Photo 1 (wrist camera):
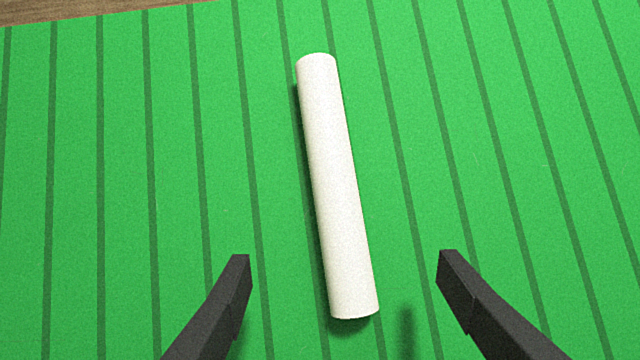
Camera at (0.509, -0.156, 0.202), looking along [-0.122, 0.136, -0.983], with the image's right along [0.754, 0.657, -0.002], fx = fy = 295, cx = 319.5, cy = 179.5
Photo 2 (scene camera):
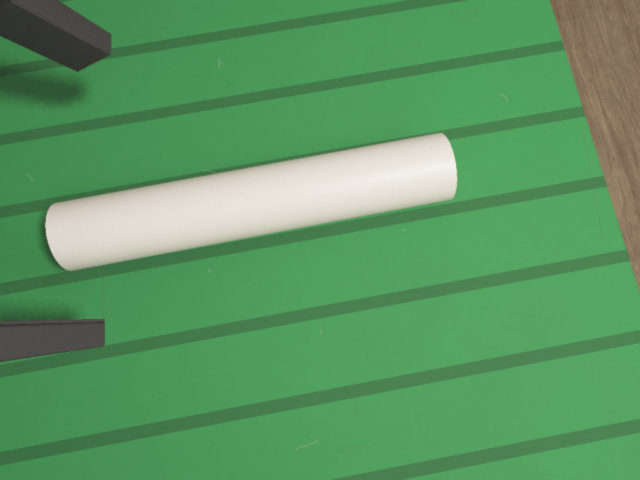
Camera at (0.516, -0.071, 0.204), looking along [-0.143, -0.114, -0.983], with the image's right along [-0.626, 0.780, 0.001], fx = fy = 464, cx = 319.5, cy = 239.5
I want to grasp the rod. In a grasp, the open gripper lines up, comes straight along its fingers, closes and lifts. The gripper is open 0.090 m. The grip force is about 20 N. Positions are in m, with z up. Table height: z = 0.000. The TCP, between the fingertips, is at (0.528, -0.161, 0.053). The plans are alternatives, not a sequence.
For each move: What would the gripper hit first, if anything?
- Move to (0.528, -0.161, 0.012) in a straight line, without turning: Nothing
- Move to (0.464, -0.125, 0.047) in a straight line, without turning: Nothing
